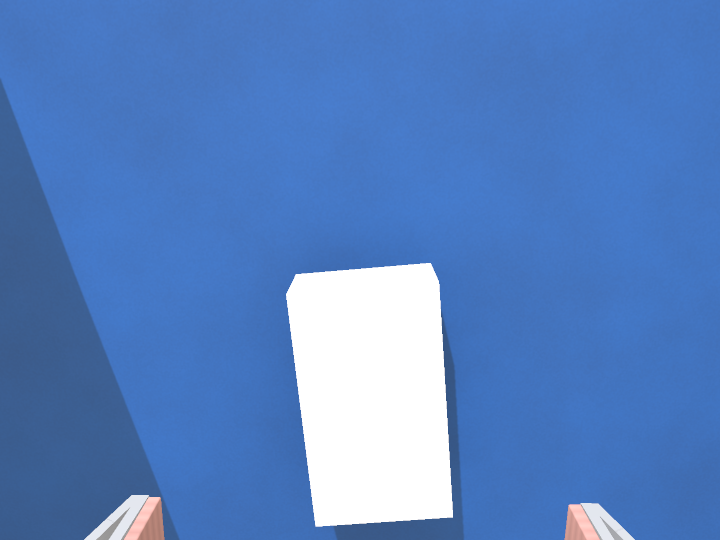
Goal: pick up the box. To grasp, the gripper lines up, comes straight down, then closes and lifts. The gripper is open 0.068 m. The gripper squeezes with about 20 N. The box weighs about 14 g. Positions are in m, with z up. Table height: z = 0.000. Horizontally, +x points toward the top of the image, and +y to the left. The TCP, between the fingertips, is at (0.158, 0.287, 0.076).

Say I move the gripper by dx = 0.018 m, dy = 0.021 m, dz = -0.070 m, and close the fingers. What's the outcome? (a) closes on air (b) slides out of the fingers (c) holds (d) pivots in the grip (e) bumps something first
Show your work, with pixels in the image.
Open fingertips: (170, 303) and (413, 307)
Their height above the table: 0.006 m
Way in: a finger hits the box at (424, 302).
Answer: e
